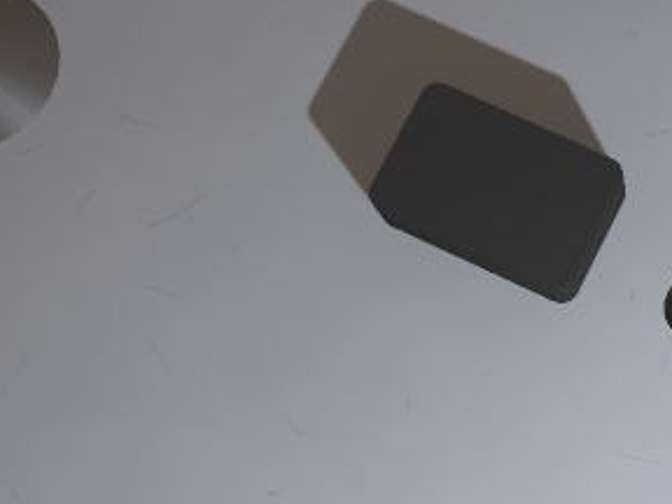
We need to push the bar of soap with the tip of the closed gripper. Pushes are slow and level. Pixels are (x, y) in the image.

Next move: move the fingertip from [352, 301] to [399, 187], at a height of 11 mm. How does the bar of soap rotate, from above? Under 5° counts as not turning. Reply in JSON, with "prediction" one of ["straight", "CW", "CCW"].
{"prediction": "CW"}
